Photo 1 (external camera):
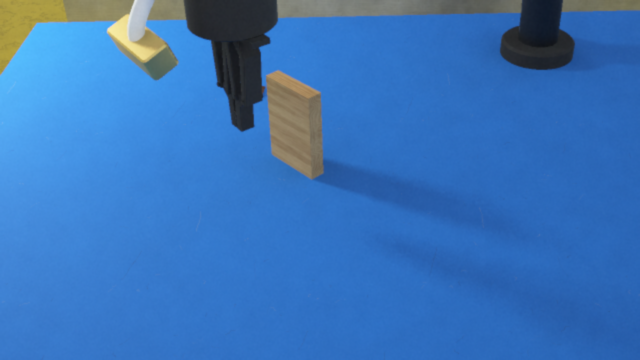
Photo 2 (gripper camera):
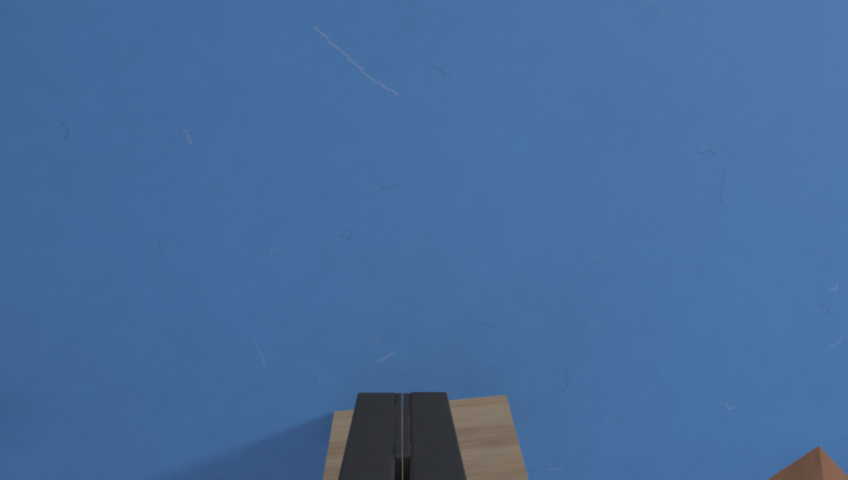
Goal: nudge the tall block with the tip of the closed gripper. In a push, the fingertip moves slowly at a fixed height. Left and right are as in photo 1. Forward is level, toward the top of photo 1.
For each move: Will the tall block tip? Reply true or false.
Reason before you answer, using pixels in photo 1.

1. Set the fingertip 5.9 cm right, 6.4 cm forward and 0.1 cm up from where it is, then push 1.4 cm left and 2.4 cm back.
Center of mass: (295, 125)
Path: (306, 89) to (292, 101)
The push is 7.6 cm up, and the edge of the base is 0.9 cm past the center of mass.
Tipping takes table friction over about 0.1, and most tables have more.
Answer: true
